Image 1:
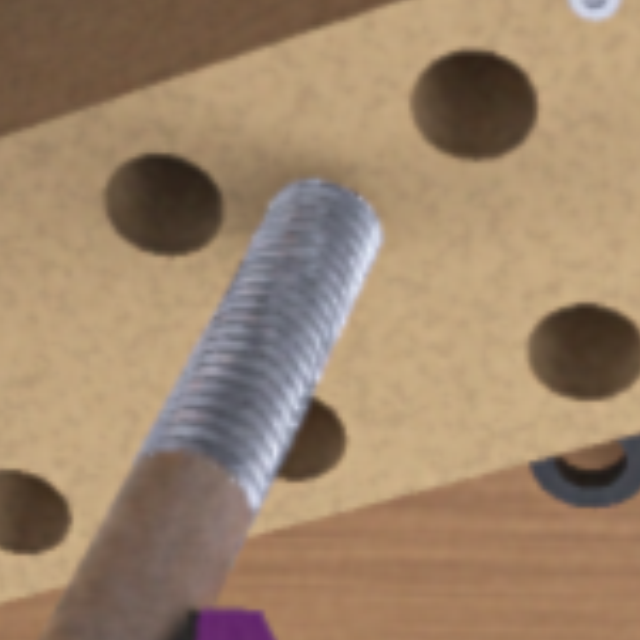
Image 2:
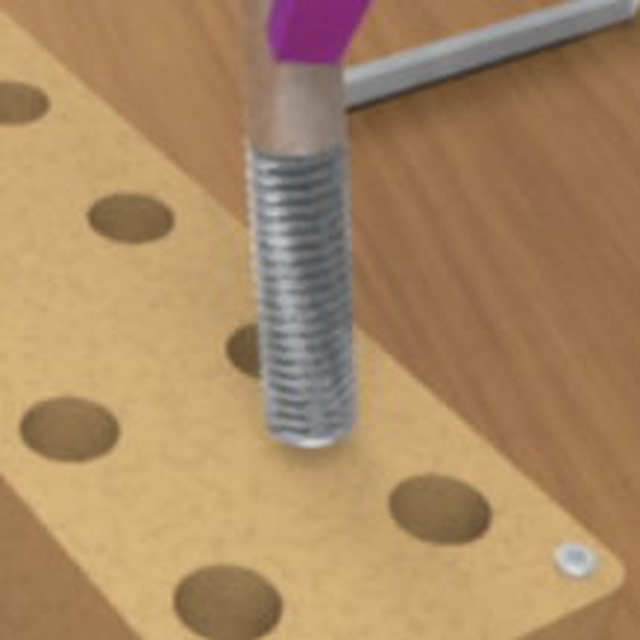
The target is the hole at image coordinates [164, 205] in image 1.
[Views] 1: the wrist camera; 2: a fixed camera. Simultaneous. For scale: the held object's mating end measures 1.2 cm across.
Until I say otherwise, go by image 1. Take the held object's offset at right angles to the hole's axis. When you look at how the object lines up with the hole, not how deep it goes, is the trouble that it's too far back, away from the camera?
No

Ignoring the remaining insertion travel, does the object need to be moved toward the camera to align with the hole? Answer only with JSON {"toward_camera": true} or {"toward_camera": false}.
{"toward_camera": false}

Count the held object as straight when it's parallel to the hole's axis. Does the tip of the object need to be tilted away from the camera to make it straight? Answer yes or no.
yes

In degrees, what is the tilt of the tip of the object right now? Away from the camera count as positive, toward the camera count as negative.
-9°

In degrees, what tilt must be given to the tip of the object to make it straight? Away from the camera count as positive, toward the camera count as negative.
+9°

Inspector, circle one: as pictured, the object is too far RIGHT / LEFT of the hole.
Right

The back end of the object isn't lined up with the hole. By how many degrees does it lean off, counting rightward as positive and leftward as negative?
-9°
